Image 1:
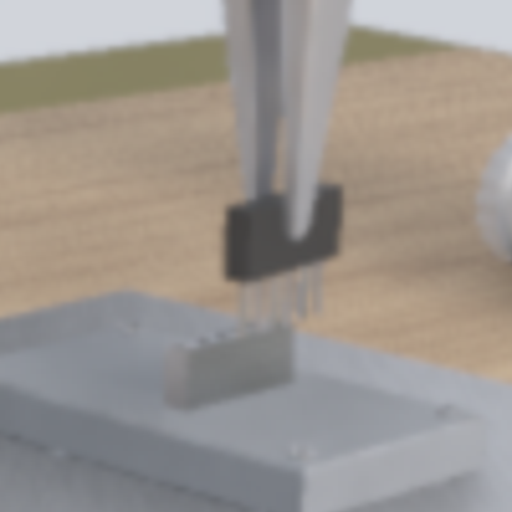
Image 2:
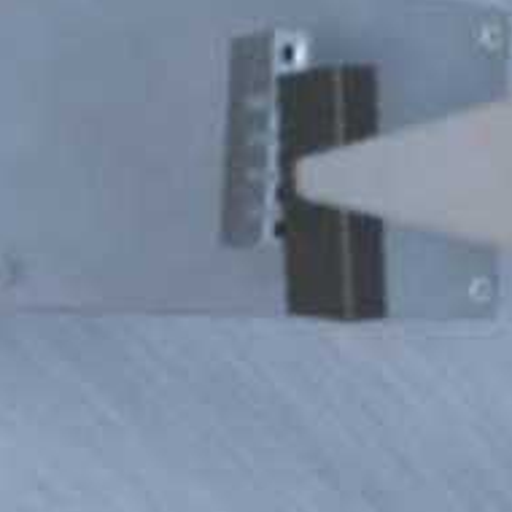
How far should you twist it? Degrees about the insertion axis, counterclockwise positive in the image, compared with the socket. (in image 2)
-7
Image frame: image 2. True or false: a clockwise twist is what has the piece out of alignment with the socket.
False
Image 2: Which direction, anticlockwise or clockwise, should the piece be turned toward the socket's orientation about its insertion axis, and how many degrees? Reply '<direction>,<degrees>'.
clockwise,7
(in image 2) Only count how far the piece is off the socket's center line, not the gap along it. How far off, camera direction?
6.5 mm too close to the camera.
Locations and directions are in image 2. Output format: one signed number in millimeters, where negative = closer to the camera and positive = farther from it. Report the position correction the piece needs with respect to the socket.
6.5
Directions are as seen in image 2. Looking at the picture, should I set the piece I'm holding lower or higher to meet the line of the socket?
higher
